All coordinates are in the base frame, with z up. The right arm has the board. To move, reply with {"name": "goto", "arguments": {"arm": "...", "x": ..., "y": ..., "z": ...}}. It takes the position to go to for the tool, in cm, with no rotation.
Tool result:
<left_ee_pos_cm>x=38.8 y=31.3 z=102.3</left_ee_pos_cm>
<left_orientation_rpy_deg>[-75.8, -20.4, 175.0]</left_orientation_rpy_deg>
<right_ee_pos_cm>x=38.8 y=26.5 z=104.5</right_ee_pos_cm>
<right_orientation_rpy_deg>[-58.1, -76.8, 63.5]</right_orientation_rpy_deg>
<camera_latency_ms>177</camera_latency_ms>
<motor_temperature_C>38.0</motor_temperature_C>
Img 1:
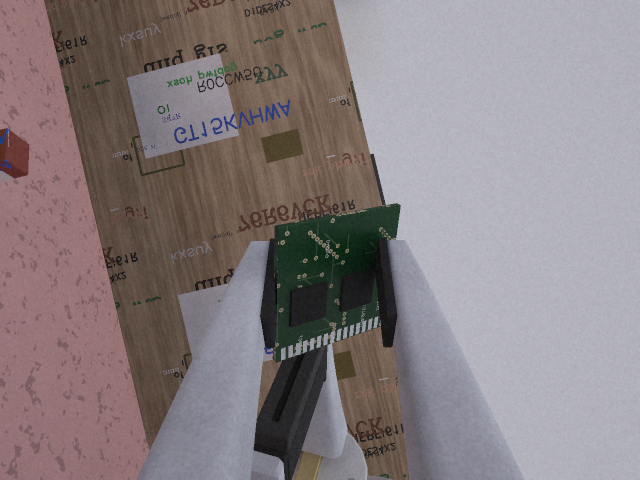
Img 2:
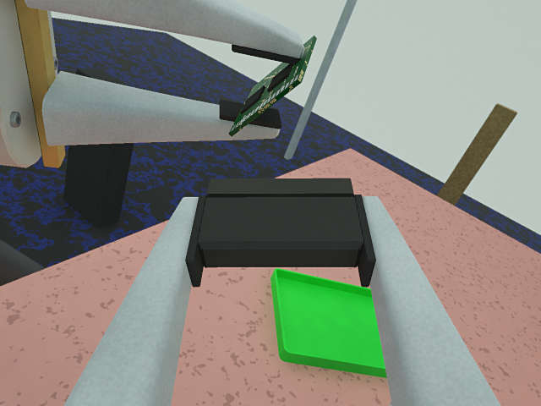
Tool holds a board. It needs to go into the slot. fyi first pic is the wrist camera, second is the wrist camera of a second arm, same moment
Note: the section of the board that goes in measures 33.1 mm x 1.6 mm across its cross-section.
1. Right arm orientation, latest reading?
[-58.1, -76.8, 63.5]

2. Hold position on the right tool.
{"name": "goto", "arguments": {"arm": "right", "x": 38.8, "y": 26.5, "z": 104.5}}
